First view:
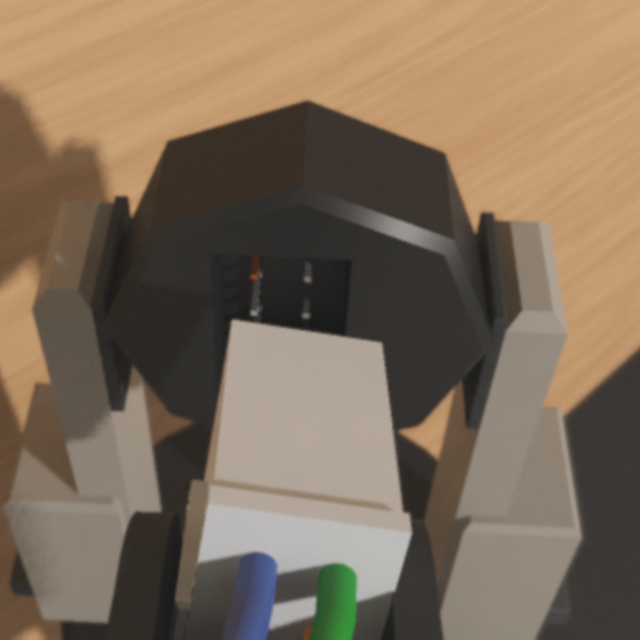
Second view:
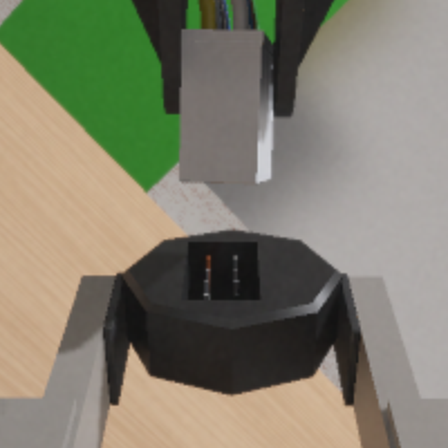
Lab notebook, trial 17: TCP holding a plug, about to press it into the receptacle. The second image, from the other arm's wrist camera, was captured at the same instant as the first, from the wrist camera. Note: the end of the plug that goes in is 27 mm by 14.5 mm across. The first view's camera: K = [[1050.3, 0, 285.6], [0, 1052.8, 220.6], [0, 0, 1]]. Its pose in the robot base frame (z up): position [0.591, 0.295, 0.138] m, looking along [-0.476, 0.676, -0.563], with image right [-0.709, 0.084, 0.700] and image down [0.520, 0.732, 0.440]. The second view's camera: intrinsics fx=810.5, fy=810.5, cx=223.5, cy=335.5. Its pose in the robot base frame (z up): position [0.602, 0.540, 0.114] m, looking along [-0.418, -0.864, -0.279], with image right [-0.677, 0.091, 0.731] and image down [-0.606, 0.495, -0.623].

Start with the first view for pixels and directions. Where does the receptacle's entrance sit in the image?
(279,341)
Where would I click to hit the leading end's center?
(283,441)
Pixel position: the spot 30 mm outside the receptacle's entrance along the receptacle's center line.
(263,581)
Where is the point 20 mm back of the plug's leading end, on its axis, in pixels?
(279,591)
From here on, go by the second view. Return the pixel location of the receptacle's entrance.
(221,269)
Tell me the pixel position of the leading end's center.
(228,180)
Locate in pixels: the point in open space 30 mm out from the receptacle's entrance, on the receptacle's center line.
(221,124)
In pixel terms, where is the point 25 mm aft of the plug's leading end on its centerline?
(231,50)
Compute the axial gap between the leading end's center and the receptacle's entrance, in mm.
17.3 mm
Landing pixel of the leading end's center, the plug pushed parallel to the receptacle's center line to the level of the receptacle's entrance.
(228,259)
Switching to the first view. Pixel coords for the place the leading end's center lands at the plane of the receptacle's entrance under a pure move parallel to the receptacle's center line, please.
(291,314)
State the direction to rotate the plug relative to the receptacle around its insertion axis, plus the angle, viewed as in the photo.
counterclockwise, 8°
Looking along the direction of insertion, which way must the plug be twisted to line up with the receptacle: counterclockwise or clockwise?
counterclockwise
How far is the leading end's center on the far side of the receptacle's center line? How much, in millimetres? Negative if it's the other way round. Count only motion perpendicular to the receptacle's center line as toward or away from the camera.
-4.8
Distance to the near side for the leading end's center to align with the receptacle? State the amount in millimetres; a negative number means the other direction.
-4.8
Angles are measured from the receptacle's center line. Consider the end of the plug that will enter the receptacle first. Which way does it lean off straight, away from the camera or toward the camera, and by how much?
Away from the camera, 17°
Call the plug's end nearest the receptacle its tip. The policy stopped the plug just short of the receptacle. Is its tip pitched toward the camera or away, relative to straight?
Its tip is pitched away from the camera.
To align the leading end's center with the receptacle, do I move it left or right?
Left
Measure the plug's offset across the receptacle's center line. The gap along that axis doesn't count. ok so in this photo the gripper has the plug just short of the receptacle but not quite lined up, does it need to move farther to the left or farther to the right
farther to the left
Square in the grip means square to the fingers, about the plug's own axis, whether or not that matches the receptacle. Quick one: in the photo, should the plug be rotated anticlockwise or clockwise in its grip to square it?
It should be rotated anticlockwise in its grip.
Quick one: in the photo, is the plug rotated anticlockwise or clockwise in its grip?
It's rotated clockwise in its grip.
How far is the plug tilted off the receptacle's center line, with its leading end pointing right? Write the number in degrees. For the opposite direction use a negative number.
-1
